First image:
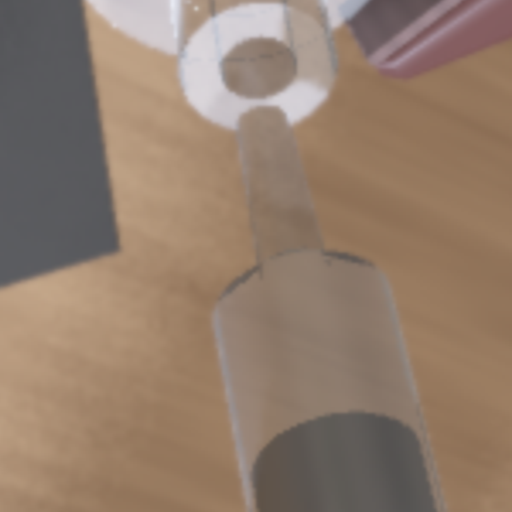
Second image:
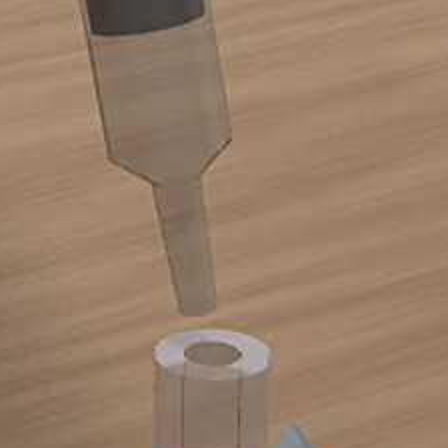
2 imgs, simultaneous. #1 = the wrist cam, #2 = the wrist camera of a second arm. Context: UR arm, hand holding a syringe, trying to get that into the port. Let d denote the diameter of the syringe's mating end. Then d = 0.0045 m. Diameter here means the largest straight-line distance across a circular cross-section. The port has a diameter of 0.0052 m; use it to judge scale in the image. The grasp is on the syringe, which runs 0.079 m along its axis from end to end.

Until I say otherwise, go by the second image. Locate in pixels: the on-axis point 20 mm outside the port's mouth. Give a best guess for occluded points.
[218, 144]
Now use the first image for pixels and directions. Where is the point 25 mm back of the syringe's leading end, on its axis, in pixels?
[330, 435]
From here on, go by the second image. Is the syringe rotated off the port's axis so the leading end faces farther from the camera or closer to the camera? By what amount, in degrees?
Closer, 2 degrees
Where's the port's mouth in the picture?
[212, 353]
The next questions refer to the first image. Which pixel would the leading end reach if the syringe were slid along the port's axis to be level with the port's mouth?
[256, 87]
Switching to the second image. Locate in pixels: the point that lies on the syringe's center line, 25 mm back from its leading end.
[152, 44]
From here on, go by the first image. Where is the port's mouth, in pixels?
[258, 68]
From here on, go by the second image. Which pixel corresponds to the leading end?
[198, 309]
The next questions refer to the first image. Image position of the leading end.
[262, 123]
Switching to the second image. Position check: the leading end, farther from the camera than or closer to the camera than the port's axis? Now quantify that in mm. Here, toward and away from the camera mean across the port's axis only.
Farther, 0.9 mm
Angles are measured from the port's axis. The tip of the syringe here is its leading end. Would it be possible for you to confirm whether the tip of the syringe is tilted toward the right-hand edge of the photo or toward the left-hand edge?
It is tilted toward the right-hand edge.
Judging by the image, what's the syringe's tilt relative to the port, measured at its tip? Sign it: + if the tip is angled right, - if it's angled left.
11°
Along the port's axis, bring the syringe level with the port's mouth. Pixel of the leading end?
[197, 348]
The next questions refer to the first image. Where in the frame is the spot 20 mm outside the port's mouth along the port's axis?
[291, 264]
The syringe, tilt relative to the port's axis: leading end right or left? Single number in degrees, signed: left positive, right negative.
2
